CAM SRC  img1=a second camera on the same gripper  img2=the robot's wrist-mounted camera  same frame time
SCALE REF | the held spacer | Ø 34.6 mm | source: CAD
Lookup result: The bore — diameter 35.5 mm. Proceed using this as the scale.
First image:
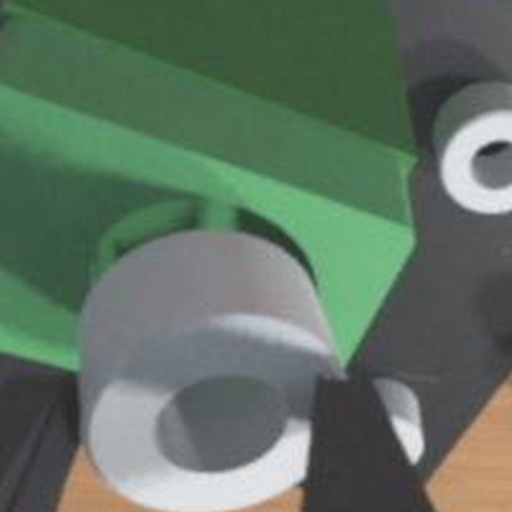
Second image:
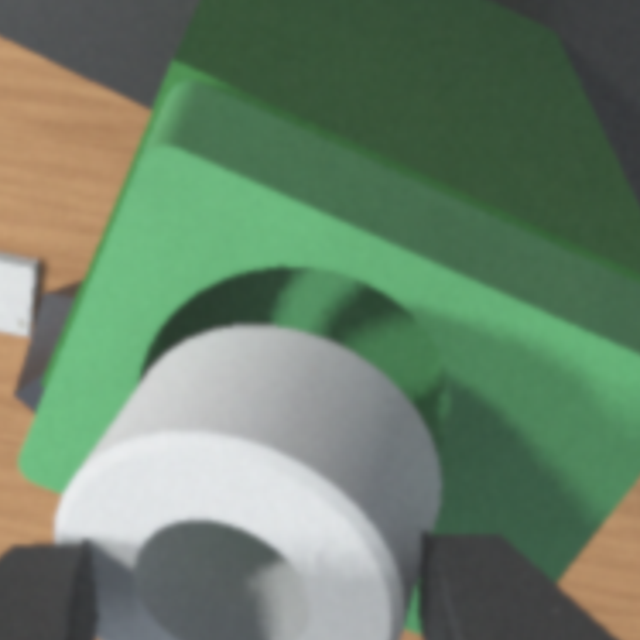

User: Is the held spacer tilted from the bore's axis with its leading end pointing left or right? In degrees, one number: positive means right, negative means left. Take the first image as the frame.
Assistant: -12
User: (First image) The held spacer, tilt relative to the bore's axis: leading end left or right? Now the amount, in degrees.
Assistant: left, 12°
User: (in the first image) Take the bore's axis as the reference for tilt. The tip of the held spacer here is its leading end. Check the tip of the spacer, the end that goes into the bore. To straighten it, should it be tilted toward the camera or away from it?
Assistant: Toward the camera
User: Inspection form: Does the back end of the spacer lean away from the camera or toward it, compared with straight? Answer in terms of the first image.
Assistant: The back end leans 4° toward the camera.
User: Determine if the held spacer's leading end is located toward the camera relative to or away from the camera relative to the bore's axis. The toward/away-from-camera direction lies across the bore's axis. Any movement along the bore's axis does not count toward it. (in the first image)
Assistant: toward
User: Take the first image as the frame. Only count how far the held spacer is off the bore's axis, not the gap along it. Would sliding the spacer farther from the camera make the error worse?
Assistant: No
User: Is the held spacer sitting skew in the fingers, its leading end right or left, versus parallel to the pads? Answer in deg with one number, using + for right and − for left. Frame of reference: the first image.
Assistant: -18
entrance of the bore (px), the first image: [204, 295]
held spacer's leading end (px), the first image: [203, 329]
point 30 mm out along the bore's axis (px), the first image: [182, 437]
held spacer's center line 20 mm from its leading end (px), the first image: [221, 423]
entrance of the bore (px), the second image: [292, 408]
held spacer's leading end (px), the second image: [279, 468]
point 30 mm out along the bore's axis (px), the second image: [276, 579]
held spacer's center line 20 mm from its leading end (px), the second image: [222, 588]
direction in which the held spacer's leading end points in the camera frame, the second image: [0.29, -0.54, 0.79]
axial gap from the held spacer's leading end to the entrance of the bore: 10 mm
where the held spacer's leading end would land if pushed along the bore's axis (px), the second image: [284, 418]
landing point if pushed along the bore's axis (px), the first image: [209, 287]
